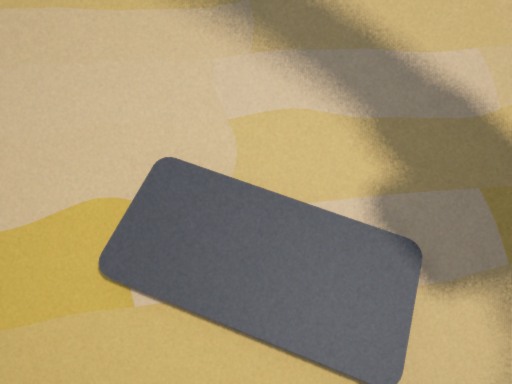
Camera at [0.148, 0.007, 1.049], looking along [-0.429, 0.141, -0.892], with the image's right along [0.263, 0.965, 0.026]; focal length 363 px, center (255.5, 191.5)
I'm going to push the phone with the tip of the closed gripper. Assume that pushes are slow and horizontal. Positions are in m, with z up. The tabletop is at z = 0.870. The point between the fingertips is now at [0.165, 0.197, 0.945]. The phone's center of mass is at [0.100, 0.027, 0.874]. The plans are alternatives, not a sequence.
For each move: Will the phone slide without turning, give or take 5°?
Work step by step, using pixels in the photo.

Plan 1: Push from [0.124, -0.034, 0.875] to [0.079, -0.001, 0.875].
Center of mass: [262, 259]
Path: [143, 344] to [196, 233]
Looking along the push, its line passes 0.036 m left of the center of mass.
Pushing on the left turns it clockwise.
Answer: No

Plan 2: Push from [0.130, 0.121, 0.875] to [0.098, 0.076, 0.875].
Center of mass: [262, 259]
Path: [461, 269] to [352, 230]
Looking along the push, its line passes 0.030 m right of the center of mass.
Pushing on the right turns it counterclockwise.
Answer: No
